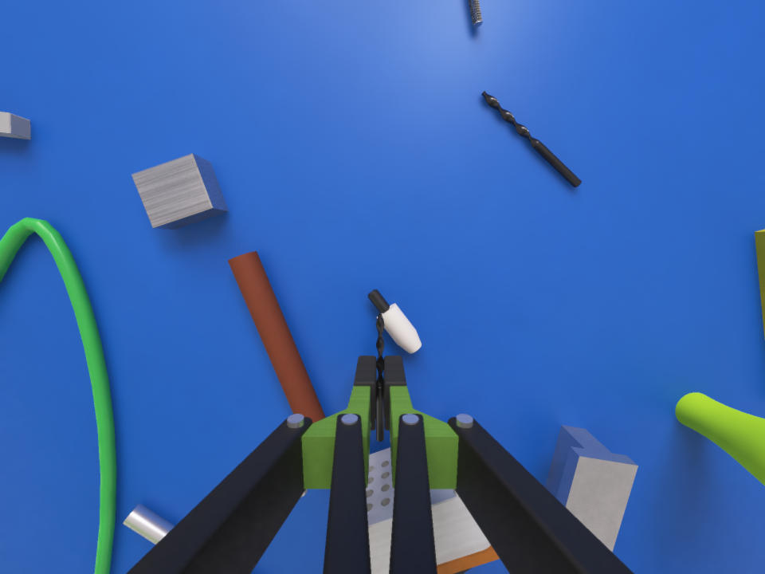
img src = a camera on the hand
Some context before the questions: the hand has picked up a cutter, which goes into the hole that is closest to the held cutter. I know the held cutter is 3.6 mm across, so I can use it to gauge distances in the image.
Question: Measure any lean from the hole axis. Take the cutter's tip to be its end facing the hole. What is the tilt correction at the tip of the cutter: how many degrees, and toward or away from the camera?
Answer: 8° toward the camera
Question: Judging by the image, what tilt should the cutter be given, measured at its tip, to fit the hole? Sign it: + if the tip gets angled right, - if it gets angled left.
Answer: 20°
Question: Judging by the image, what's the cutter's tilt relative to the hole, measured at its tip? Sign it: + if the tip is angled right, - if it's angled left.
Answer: -20°
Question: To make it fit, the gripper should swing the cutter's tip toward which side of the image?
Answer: Right
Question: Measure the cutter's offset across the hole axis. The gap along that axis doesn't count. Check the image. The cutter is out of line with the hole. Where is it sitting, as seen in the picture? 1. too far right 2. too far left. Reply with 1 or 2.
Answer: 1
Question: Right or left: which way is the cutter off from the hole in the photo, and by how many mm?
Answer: Right, 2.0 mm
